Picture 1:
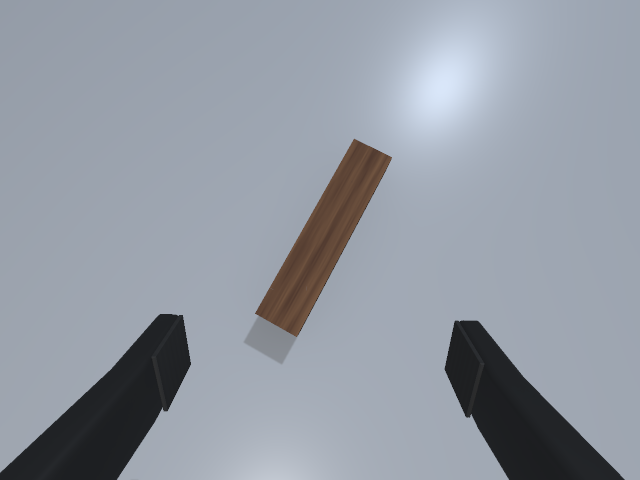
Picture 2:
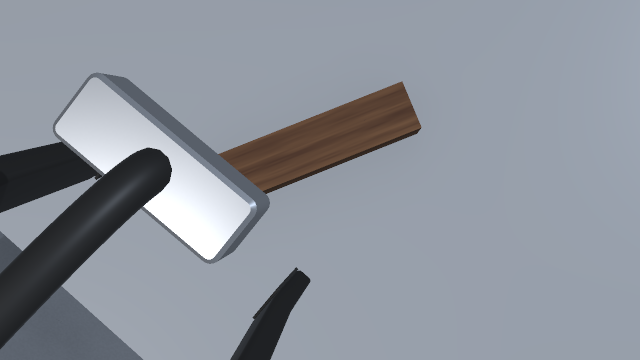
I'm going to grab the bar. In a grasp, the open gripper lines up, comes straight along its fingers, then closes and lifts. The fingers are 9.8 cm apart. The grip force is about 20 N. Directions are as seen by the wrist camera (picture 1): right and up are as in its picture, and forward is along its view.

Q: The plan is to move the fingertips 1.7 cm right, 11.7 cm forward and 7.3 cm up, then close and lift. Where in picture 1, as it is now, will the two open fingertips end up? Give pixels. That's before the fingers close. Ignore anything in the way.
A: (274, 190) and (409, 193)

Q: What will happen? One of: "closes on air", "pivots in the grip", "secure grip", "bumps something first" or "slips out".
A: secure grip
